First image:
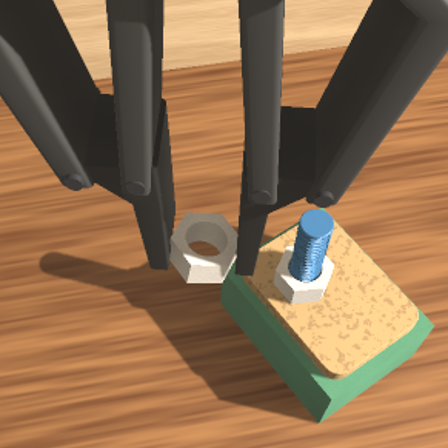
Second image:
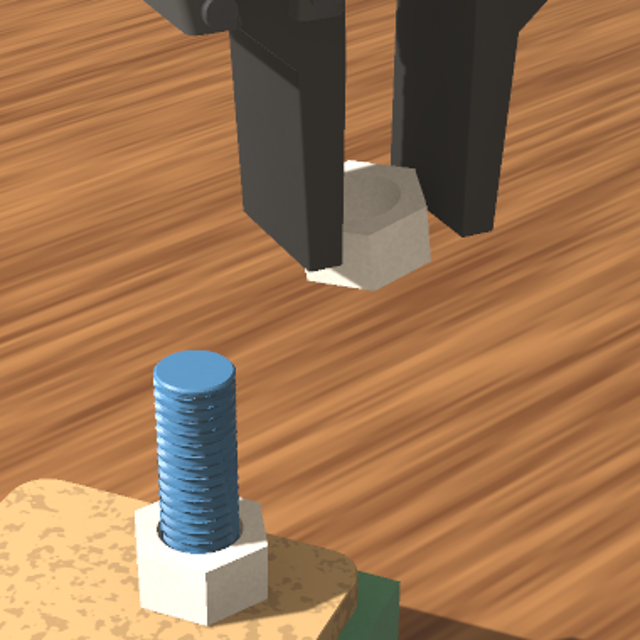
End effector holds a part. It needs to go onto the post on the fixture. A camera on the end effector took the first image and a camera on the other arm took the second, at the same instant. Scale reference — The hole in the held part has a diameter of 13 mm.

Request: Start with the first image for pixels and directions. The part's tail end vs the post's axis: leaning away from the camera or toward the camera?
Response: away

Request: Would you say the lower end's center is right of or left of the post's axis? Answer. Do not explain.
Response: left

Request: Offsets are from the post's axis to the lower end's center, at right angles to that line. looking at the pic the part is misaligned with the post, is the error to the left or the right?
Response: to the left

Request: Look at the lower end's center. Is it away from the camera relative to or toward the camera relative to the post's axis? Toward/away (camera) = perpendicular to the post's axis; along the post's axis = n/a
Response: toward

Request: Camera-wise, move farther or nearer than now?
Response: Farther

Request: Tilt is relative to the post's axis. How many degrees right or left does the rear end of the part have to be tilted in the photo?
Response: 9° left.

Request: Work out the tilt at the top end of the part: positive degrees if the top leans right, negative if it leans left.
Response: +9°
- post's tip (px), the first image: [317, 222]
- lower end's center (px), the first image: [201, 257]
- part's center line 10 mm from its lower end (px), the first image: [206, 239]
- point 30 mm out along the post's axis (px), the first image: [333, 159]
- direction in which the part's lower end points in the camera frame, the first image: [-0.17, 0.41, 0.89]
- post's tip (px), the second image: [194, 369]
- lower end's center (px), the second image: [364, 252]
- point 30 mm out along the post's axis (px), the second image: [187, 172]
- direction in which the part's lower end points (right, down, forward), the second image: [0.10, 0.75, 0.66]
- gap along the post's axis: 1.9 mm
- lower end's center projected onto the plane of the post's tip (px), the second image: [364, 263]
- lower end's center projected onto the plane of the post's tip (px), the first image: [201, 261]

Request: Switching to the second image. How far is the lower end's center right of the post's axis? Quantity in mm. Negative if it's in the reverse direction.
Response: 25.2
